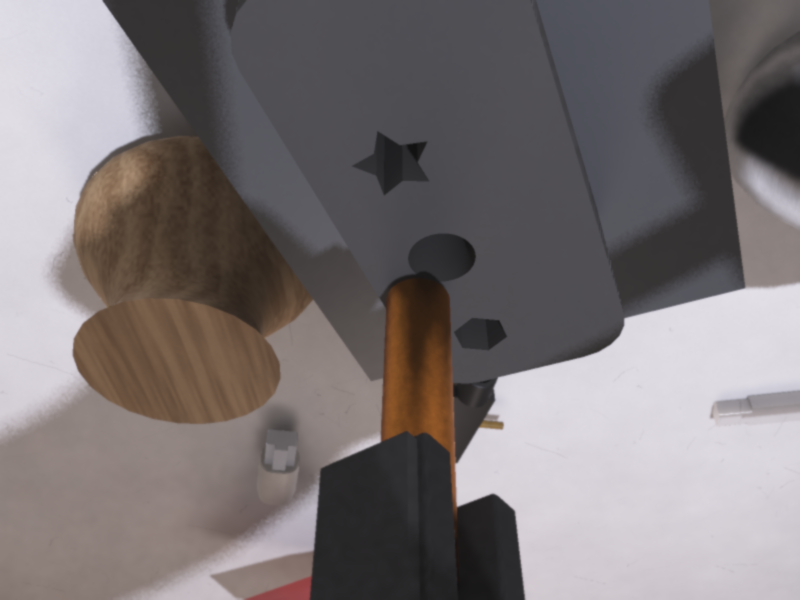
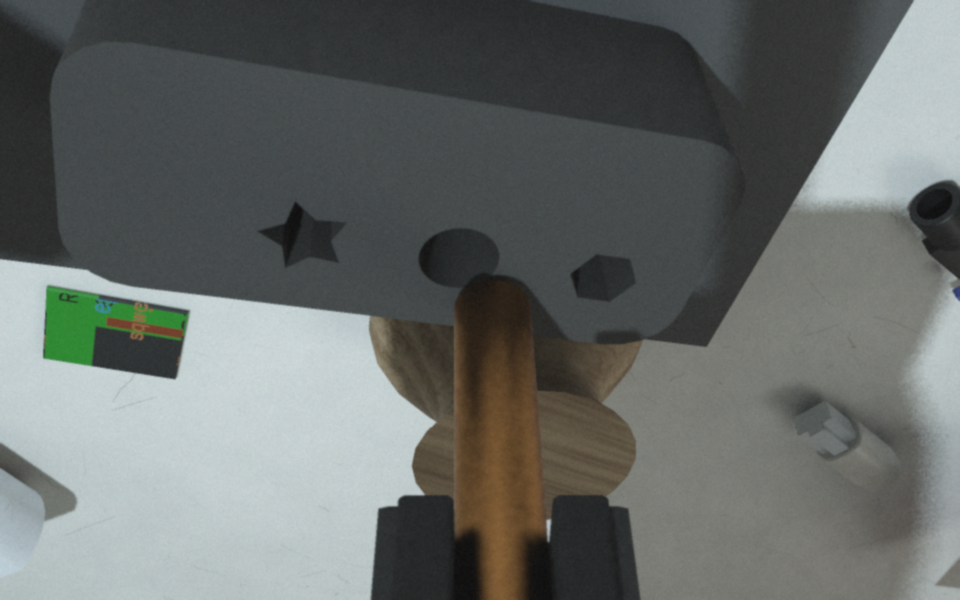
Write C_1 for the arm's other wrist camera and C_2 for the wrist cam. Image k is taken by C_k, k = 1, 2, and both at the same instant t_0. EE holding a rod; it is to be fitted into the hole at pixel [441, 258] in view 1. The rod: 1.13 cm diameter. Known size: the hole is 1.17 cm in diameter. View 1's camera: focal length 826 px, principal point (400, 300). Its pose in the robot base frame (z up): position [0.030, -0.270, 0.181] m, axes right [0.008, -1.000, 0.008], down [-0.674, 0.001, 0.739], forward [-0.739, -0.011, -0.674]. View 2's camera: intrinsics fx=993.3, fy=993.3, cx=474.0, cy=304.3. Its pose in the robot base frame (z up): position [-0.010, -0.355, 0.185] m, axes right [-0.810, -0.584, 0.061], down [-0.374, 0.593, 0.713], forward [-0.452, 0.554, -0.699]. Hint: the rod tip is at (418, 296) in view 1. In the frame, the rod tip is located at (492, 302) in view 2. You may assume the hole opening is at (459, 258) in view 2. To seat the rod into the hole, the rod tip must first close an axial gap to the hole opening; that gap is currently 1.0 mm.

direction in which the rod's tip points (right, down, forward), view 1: [0.02, -0.71, 0.70]
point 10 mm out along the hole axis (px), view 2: (462, 308)
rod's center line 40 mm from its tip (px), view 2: (500, 538)
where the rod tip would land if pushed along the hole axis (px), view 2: (491, 297)
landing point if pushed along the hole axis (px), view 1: (418, 292)

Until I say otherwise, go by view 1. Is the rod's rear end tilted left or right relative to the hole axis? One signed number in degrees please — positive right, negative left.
-1

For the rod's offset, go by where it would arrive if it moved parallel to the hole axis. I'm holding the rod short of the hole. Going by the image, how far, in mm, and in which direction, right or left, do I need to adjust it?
4.5 mm, right

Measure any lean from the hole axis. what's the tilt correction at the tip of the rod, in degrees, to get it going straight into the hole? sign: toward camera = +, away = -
+2°

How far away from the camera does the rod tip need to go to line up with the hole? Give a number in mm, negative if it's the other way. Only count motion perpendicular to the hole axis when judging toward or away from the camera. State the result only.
-8.4
